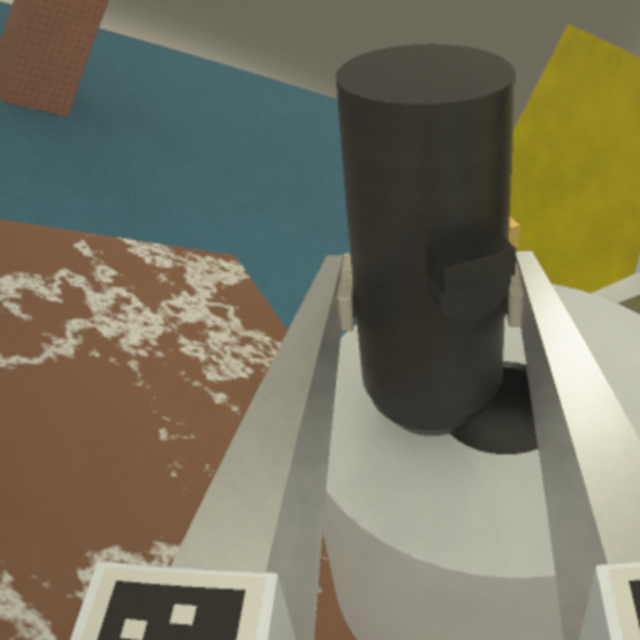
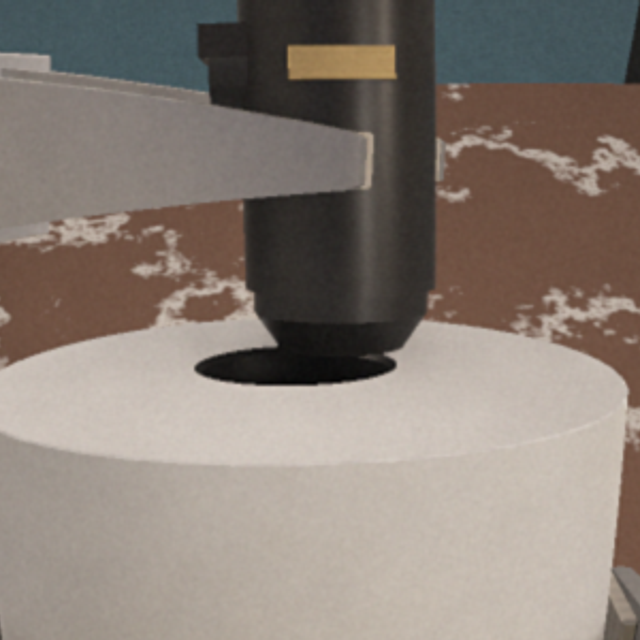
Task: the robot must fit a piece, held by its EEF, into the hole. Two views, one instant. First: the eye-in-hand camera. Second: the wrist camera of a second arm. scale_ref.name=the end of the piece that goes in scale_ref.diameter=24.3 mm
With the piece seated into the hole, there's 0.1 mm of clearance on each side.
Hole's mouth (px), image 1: (503, 405)
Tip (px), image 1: (432, 403)
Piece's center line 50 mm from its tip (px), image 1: (427, 174)
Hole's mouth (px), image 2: (295, 363)
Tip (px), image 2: (341, 344)
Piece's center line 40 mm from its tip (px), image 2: (337, 60)
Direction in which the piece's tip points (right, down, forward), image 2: [0.03, 0.92, 0.40]
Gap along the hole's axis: 0.2 mm
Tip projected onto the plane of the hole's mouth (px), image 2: (341, 345)
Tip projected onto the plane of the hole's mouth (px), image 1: (432, 404)

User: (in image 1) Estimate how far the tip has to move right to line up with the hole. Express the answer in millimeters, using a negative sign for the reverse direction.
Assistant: 13.9

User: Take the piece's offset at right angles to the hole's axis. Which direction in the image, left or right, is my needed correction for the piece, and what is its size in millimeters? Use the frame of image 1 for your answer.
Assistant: Right, 13.9 mm

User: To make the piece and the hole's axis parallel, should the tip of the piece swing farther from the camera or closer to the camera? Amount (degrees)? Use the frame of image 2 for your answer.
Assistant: 0 deg

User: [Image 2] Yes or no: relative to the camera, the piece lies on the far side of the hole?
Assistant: Yes

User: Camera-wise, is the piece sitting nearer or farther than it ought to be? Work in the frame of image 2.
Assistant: farther
